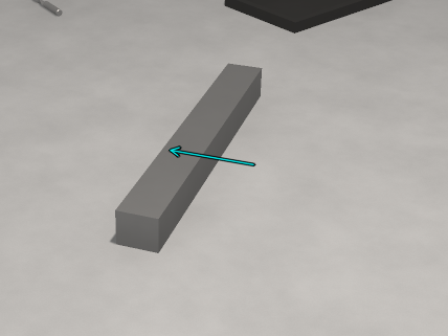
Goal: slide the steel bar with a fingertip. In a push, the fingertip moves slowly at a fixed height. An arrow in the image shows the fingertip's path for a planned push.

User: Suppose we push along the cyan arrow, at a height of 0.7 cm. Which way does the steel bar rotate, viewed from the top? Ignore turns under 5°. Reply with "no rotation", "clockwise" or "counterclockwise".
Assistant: clockwise
